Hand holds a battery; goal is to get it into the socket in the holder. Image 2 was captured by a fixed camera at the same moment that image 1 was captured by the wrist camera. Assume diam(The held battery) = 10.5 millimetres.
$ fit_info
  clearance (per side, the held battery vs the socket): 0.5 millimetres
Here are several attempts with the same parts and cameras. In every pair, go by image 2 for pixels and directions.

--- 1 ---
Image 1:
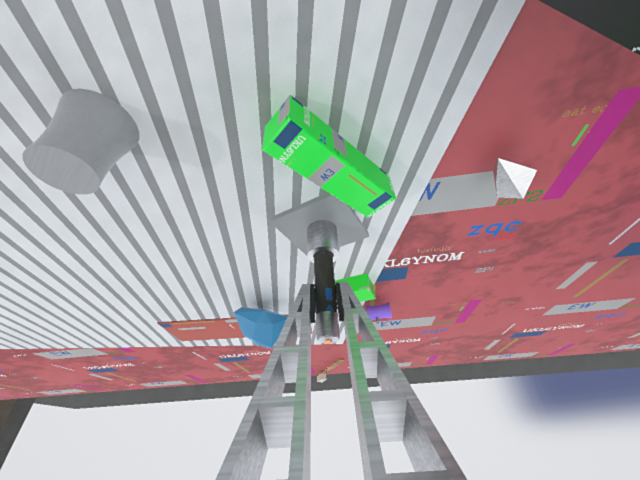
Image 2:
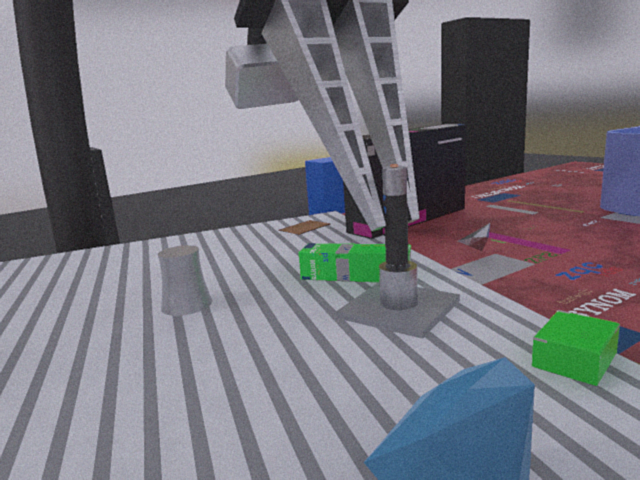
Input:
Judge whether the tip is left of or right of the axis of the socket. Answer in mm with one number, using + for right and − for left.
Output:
-0.3
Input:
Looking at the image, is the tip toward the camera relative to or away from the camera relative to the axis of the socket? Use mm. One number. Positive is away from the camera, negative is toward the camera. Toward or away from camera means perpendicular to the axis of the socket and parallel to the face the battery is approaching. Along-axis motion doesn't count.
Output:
0.1
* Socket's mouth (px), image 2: (397, 265)
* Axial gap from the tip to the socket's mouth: 1.8 mm

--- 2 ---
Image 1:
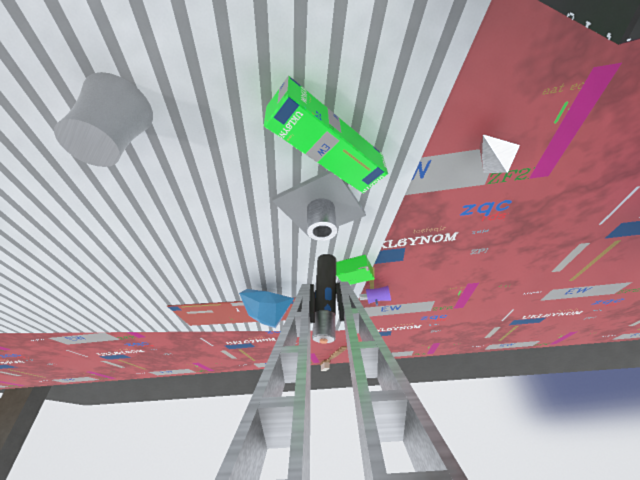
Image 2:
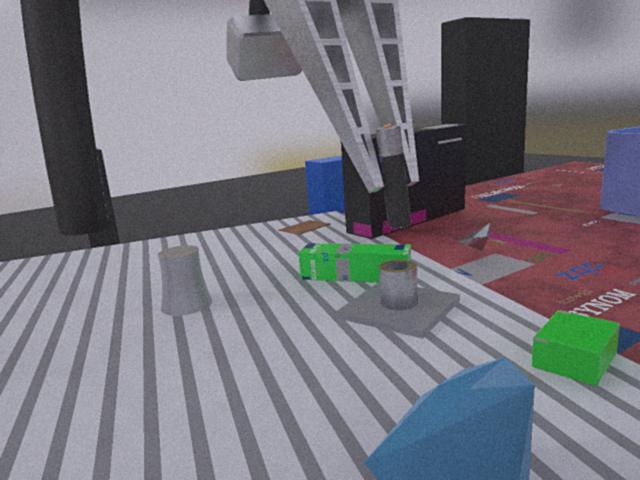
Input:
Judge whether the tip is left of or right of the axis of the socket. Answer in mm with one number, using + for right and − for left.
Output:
1.5
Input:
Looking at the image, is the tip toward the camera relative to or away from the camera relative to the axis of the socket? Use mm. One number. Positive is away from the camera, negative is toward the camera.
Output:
1.0
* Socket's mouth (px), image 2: (397, 265)
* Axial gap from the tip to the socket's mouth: 19.3 mm

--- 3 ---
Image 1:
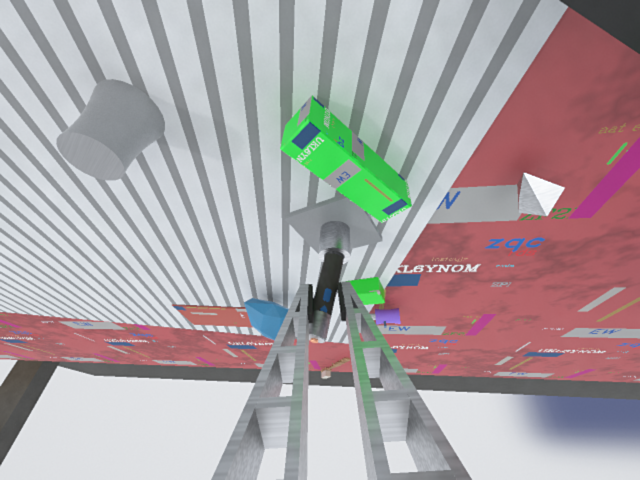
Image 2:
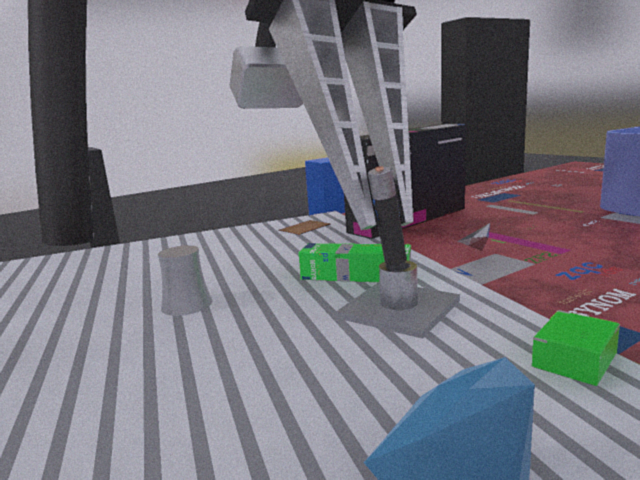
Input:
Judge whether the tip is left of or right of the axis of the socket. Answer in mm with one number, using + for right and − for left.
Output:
-0.9
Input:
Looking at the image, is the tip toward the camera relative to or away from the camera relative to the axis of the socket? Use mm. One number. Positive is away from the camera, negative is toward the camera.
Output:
1.3
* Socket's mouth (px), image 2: (397, 265)
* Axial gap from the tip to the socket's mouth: 2.0 mm

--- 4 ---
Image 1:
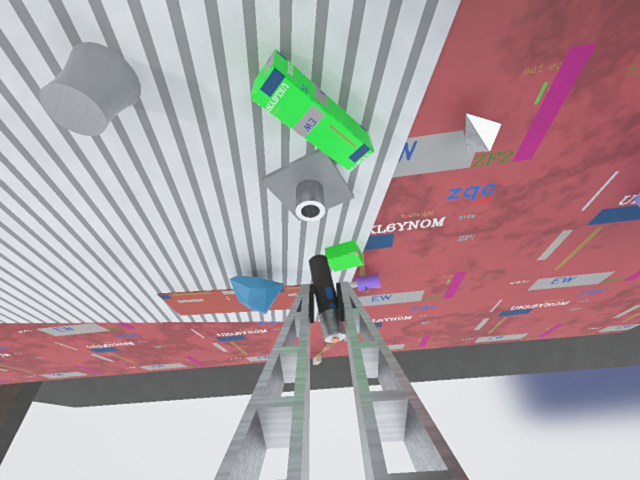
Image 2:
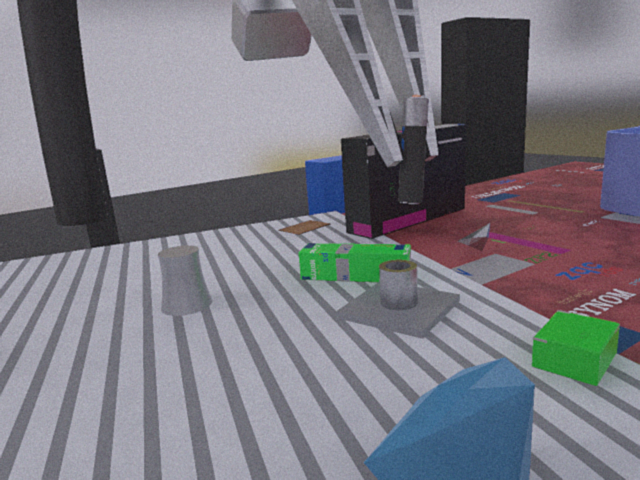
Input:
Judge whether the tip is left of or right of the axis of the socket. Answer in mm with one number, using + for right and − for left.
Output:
6.1
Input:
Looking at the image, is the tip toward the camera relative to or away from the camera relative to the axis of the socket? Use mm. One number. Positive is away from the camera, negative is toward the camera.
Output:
-3.3
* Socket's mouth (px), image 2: (397, 265)
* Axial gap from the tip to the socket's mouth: 30.6 mm
